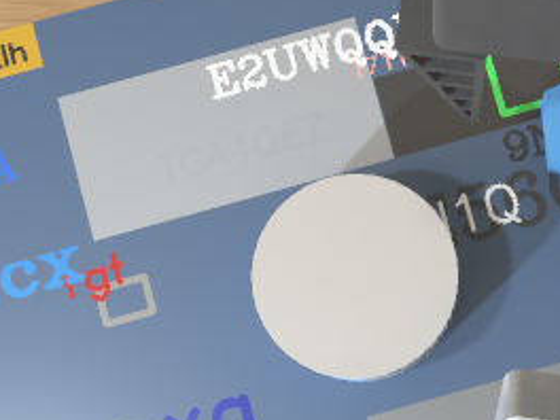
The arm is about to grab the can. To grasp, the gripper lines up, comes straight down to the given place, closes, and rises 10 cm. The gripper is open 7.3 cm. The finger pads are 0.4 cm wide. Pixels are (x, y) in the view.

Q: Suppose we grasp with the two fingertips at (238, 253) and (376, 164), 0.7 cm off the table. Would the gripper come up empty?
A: Yes.
